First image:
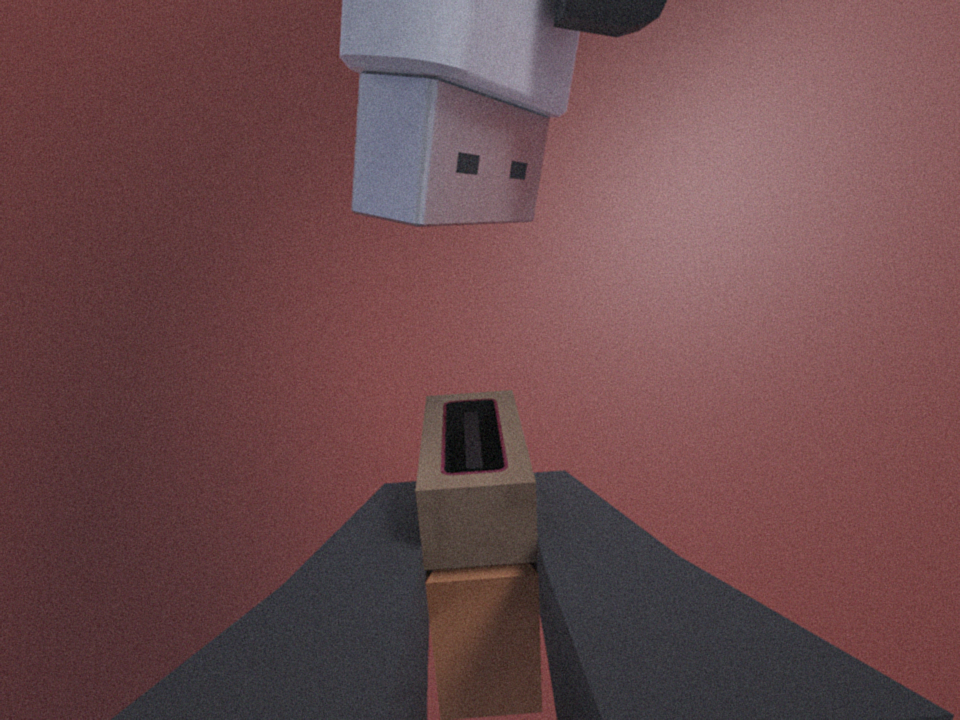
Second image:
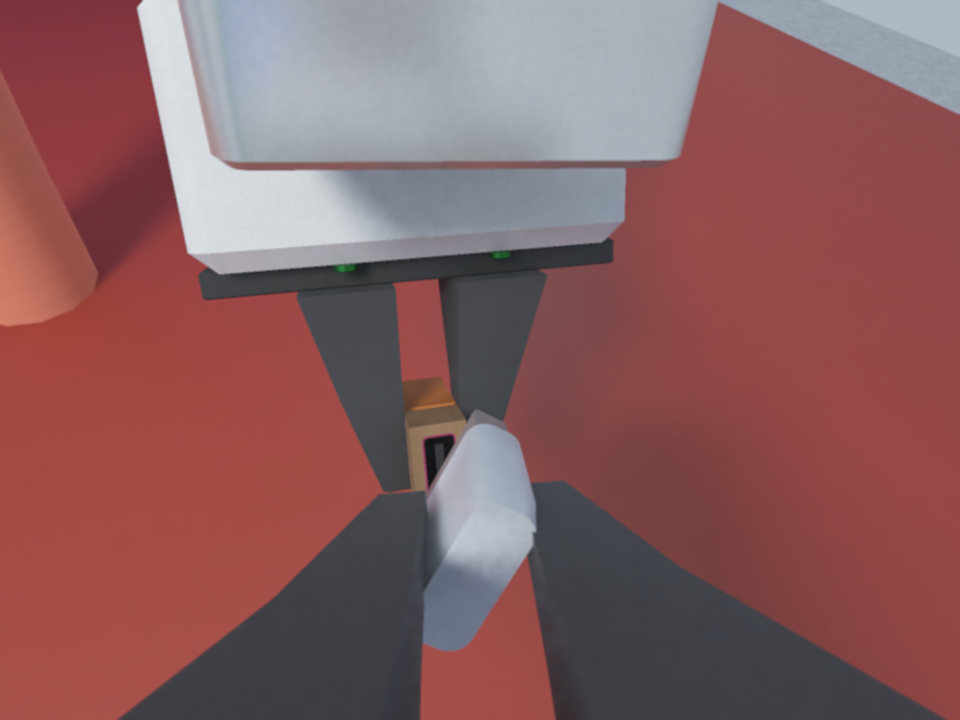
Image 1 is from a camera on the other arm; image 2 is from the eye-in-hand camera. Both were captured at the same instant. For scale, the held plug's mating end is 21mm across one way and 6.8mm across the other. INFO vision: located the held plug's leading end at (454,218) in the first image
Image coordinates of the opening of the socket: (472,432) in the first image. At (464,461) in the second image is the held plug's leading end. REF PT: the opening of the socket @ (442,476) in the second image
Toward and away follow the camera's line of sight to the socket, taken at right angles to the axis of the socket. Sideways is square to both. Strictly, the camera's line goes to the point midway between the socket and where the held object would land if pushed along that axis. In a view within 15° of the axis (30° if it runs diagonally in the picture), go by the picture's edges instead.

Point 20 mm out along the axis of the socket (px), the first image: (462,290)
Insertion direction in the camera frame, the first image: [0.06, 0.94, 0.33]
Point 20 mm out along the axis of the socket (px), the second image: (458,518)
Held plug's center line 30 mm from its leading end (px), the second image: (469,560)
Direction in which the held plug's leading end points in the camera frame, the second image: [-0.05, -0.28, 0.96]
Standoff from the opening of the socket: 30.8 mm
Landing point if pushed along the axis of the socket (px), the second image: (437,406)
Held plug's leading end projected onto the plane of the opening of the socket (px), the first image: (474,508)

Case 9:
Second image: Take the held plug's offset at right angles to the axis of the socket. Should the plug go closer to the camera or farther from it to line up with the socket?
Farther

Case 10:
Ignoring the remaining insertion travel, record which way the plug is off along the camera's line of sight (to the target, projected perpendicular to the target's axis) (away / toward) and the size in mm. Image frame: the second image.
Toward, 17.6 mm

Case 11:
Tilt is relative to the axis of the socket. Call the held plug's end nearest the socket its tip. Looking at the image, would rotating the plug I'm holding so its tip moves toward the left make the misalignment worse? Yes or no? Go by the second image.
No

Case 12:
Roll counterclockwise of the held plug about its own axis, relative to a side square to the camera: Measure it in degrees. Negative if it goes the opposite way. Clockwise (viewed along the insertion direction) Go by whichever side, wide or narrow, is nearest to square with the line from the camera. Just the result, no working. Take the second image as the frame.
-31

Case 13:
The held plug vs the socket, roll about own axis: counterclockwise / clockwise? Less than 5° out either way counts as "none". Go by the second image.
Clockwise

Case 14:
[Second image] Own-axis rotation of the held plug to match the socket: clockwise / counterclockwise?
Counterclockwise

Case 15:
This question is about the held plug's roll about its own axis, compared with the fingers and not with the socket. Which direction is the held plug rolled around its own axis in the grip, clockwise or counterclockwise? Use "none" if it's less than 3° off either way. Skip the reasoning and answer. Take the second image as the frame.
Clockwise
